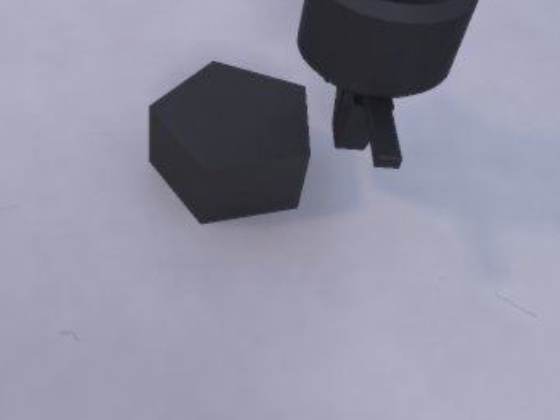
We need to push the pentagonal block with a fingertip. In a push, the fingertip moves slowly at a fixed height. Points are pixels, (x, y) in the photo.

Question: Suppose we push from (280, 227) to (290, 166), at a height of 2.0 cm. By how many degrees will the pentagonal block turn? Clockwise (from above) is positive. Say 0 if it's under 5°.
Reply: -28
